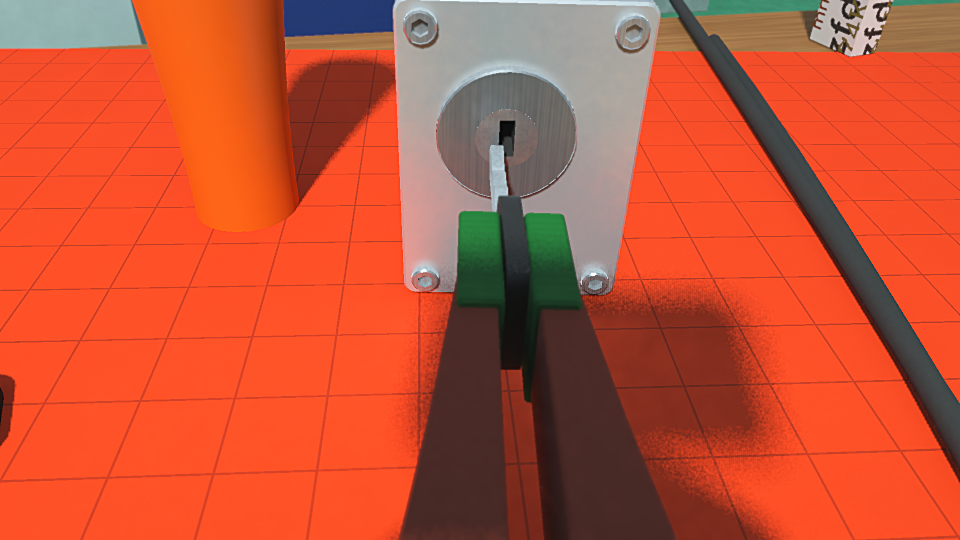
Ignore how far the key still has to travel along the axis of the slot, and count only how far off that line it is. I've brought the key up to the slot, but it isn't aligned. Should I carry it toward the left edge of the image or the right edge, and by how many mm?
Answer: The right edge, 2.7 mm
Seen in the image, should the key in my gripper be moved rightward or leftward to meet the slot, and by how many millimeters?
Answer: Rightward, 2.7 mm
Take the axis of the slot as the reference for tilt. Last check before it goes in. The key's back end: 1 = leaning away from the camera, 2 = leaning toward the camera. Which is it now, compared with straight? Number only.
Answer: 1
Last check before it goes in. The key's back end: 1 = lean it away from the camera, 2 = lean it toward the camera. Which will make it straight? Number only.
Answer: 2
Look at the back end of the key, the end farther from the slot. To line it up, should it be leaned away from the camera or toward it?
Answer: Toward it
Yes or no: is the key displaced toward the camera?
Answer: No
